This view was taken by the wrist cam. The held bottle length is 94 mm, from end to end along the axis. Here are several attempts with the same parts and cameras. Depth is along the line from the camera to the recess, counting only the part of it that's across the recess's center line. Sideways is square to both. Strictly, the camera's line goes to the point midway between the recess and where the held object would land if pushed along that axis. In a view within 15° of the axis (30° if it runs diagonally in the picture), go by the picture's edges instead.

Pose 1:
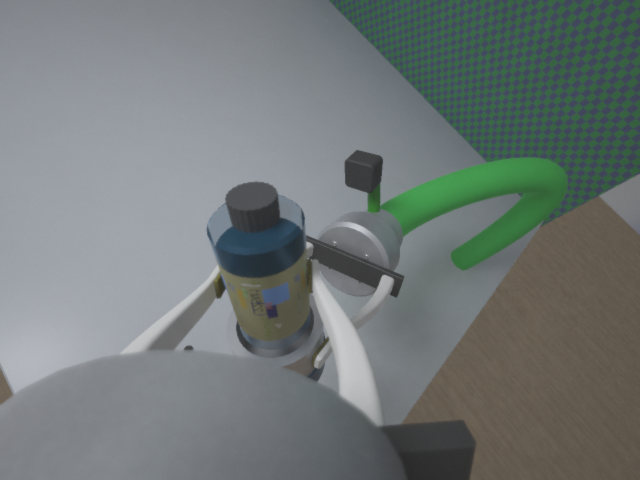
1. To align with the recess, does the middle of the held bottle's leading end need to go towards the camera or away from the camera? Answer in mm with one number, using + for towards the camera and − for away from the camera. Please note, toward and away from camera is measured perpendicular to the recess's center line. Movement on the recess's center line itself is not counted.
-2.6

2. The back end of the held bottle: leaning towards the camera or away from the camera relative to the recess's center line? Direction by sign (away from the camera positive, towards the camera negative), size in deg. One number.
0

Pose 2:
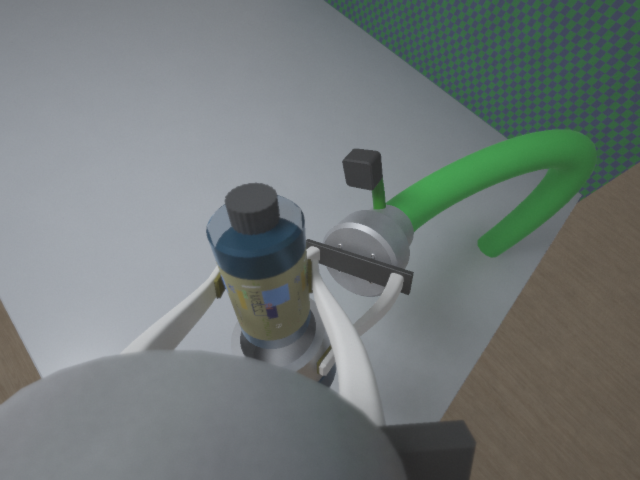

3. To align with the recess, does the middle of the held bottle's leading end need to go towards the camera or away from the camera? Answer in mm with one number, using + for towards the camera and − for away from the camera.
1.9

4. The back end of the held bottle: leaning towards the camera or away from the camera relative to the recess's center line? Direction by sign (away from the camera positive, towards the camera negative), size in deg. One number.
-5

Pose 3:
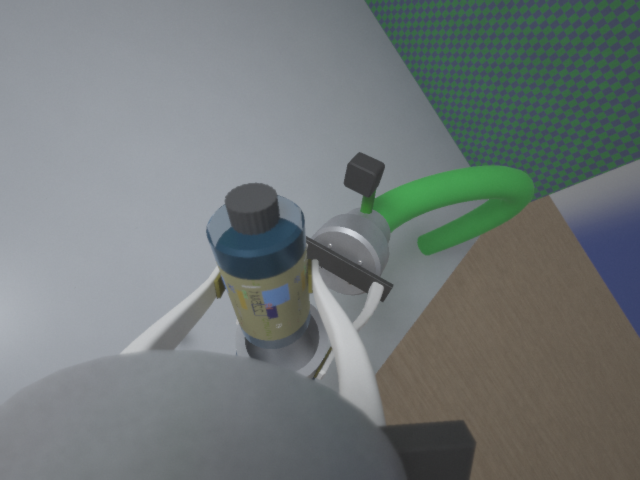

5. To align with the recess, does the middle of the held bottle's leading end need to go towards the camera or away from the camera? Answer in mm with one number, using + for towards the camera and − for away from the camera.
3.0

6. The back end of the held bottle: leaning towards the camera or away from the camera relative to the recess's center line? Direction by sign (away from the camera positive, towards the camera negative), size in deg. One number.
7

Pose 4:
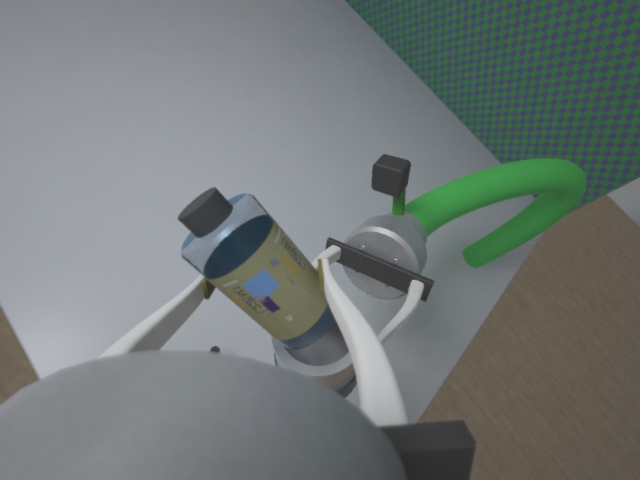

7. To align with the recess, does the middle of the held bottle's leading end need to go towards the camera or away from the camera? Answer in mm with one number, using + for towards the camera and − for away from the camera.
-3.9

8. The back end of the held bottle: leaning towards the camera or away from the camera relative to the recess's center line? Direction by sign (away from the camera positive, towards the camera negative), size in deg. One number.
10
